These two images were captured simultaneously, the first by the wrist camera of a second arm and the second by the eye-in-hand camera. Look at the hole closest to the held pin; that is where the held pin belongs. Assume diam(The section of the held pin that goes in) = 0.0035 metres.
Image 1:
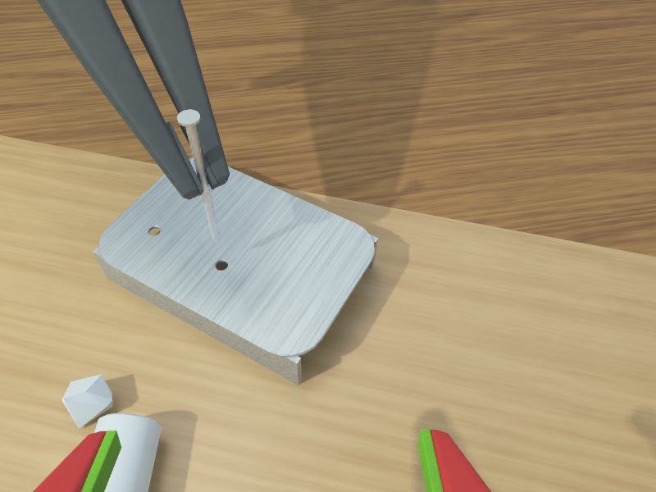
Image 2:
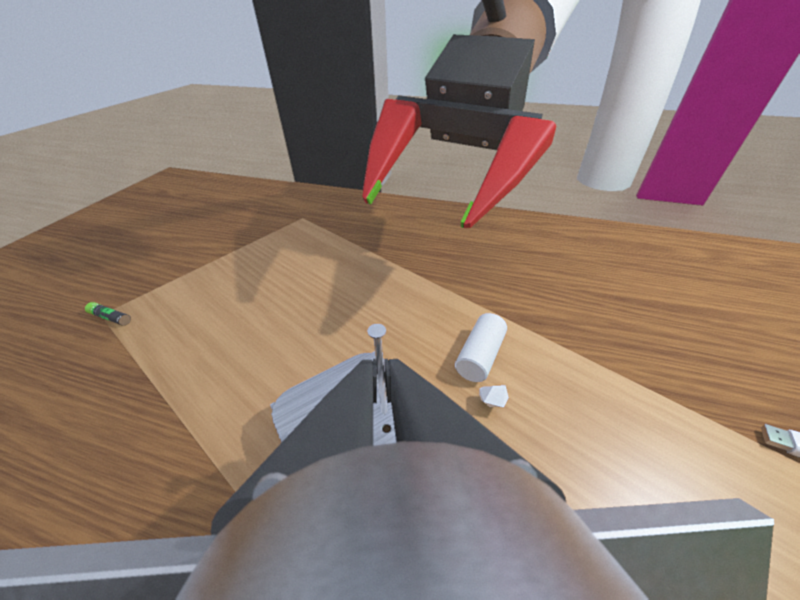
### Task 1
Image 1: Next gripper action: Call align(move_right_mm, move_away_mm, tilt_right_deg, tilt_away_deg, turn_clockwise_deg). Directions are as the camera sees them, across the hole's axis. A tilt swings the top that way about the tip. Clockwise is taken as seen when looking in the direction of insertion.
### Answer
align(-0.3, -0.3, 0, 0, 0)

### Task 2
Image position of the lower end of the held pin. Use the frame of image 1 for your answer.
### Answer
(217, 243)

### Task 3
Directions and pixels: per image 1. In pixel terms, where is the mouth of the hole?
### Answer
(221, 265)

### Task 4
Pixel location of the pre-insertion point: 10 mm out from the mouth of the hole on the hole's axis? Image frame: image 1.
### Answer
(218, 252)

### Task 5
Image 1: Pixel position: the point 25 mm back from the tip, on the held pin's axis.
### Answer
(209, 206)

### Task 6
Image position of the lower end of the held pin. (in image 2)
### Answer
(384, 415)

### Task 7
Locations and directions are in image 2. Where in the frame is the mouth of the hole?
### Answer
(386, 428)

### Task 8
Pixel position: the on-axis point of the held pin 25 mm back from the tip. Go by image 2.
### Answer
(382, 390)

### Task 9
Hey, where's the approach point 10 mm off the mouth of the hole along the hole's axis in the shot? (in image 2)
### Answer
(385, 419)

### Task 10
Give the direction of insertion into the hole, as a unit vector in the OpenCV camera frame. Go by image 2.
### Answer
[0.01, 0.74, 0.67]

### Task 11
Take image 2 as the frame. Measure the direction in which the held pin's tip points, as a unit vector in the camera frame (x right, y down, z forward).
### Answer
[0.01, 0.74, 0.67]

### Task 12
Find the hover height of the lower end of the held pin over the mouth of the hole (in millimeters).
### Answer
15.9

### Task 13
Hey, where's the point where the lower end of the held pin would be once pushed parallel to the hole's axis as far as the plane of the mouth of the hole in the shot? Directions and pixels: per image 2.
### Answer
(385, 428)

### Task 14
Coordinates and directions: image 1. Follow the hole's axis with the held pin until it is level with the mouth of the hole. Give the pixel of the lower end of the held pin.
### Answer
(222, 264)
